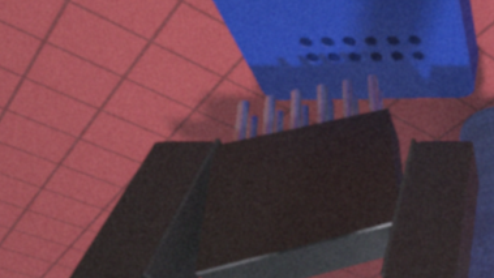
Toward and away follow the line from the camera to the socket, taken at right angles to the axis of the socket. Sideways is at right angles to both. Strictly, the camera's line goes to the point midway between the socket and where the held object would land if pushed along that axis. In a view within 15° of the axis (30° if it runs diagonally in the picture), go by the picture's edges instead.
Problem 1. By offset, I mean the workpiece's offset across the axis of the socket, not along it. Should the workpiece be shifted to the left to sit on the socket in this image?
No

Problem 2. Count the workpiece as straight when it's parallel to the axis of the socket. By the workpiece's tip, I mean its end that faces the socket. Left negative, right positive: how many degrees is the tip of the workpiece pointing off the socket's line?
-16°

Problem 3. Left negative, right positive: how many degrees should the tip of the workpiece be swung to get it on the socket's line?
16°
